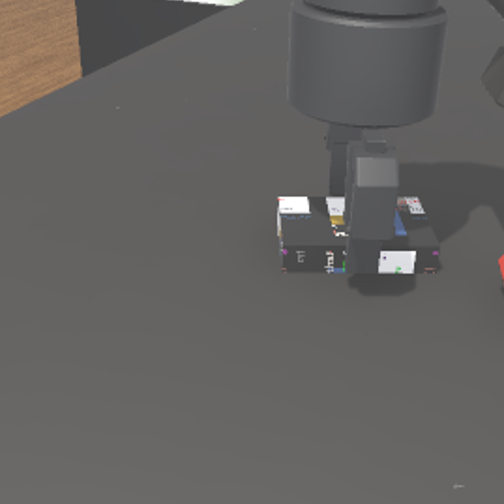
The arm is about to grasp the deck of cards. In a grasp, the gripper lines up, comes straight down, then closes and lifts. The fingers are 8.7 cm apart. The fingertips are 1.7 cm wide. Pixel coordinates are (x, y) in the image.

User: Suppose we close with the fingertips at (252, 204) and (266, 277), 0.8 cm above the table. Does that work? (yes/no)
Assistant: no
